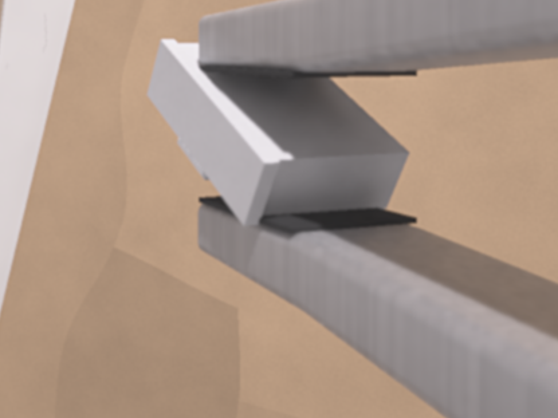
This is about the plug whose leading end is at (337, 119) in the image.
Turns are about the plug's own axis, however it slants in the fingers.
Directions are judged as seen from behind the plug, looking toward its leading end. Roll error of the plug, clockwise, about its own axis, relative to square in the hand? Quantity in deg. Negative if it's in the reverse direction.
29
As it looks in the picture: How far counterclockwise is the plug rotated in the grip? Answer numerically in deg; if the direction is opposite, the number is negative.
-29
